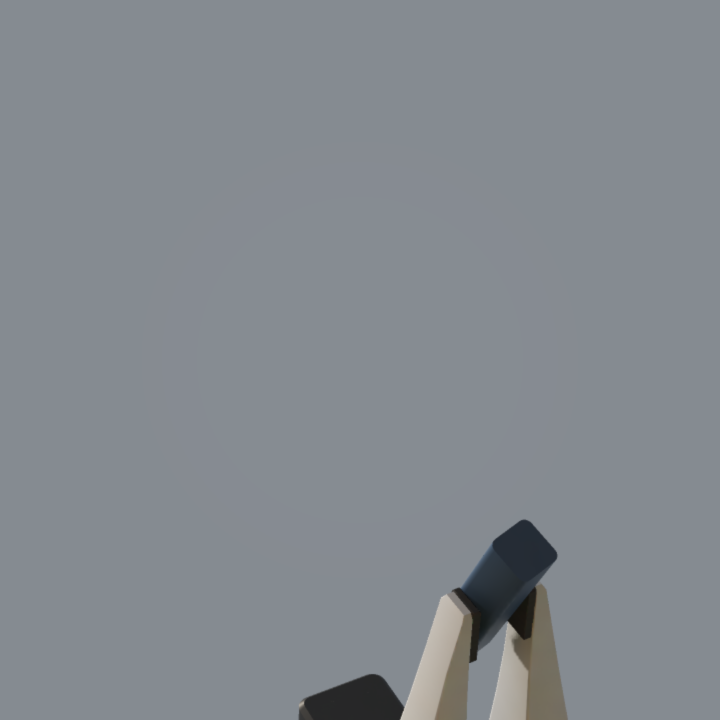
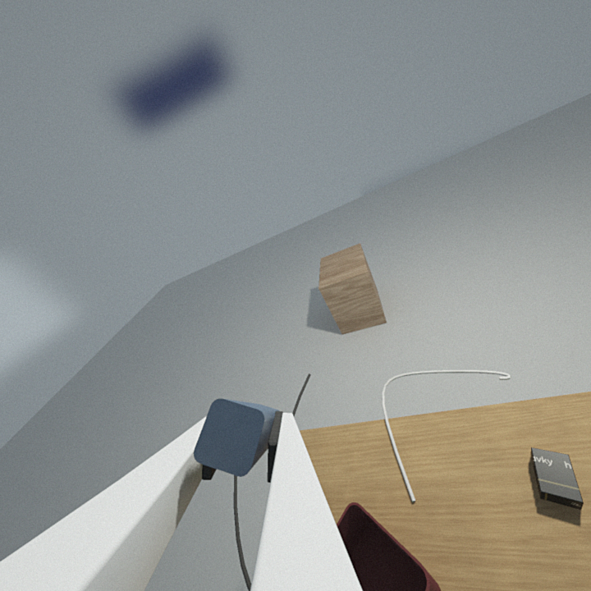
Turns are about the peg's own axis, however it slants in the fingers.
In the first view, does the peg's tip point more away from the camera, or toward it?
Toward
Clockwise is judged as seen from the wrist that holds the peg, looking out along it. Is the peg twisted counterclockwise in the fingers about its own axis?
No
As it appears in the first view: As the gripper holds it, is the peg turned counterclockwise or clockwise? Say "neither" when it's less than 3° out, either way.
Counterclockwise
